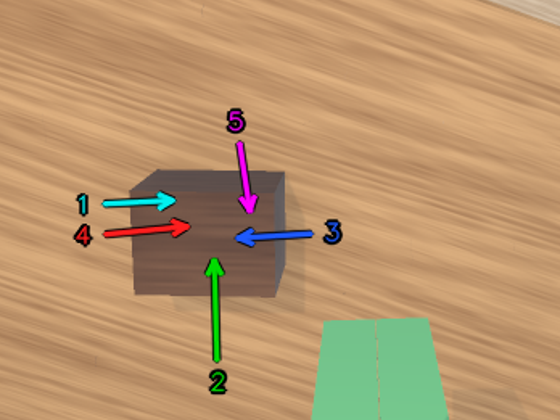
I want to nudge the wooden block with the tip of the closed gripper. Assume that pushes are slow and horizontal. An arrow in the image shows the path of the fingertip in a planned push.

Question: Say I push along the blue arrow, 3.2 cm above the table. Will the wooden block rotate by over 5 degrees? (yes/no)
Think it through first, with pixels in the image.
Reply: The push goes from [310, 233] to [238, 238].
In the image, it goes mostly left.
The center of mass is at [213, 230]. Projected to the push's height, it's at [206, 240].
The push's line passes through the center of mass.
Pushing left, through the center of mass, slides it with almost no turn.
Answer: no
